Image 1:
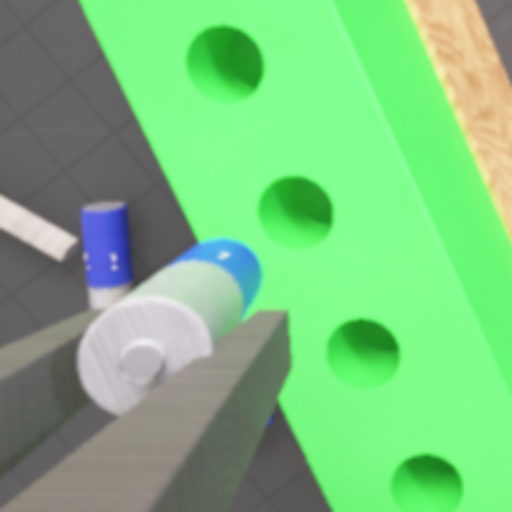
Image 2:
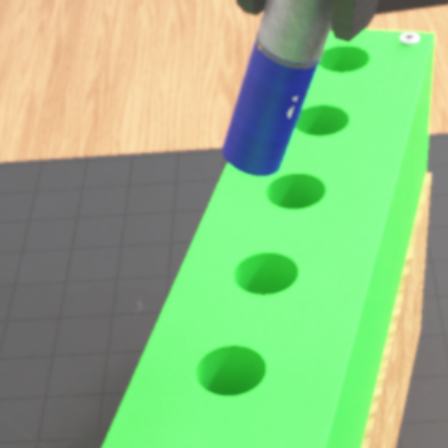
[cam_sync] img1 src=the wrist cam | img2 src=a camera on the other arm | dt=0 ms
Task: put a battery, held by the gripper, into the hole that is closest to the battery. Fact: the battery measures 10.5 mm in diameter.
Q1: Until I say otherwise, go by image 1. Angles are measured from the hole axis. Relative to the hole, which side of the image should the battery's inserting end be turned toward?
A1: Right

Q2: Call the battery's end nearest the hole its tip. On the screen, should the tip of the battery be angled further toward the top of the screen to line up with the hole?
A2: Yes

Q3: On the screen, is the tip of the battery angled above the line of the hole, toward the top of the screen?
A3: No

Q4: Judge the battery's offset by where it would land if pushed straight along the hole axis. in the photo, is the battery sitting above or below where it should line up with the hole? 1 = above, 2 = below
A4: 2

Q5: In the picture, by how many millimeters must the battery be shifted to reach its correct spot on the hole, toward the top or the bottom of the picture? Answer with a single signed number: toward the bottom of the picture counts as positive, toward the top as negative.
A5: -1.5 mm

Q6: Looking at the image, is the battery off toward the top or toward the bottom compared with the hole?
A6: It's off toward the bottom of the image.
